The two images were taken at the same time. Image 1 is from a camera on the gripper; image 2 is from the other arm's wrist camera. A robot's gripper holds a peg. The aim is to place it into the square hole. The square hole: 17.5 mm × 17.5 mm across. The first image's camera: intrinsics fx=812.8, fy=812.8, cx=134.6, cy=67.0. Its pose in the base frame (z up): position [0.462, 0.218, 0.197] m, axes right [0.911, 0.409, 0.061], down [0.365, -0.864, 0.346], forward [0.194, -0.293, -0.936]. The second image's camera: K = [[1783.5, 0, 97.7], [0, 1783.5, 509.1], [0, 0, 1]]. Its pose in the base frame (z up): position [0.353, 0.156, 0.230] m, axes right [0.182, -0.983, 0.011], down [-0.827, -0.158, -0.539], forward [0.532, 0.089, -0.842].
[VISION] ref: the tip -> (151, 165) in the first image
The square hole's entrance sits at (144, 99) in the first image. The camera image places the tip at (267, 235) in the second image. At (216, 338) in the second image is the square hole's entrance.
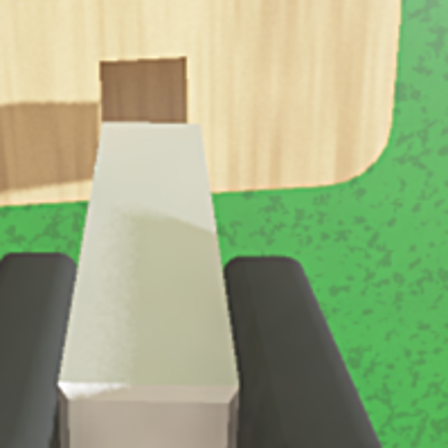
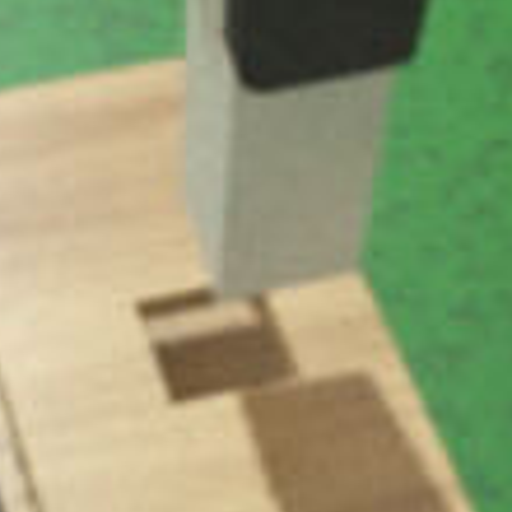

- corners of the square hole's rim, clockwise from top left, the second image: (132, 301), (258, 274), (302, 376), (171, 405)
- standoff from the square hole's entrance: 18.8 mm
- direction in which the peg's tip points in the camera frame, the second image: [0.02, 0.46, 0.89]
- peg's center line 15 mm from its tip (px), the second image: (275, 157)
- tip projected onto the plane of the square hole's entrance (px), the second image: (254, 332)
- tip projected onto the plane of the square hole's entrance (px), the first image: (143, 123)
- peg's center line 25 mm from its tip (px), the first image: (150, 233)
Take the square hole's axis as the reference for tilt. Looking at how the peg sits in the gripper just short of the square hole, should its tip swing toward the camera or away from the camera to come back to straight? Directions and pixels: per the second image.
Its tip should swing 6° toward the camera.
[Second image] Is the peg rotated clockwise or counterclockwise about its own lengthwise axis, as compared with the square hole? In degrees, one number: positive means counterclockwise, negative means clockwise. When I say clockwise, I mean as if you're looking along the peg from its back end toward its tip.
-2
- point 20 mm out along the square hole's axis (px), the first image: (152, 142)
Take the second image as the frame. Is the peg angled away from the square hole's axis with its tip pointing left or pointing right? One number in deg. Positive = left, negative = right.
-1
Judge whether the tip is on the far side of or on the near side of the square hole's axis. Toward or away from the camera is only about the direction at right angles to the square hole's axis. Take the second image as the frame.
far side
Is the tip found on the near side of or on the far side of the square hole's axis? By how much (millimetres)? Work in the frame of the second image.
1.8 mm to the far side
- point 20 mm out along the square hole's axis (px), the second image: (227, 236)
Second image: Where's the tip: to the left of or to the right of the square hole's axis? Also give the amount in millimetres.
4.8 mm right
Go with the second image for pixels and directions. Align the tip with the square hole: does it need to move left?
yes
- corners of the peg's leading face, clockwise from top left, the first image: (109, 126), (194, 127), (192, 204), (109, 203)
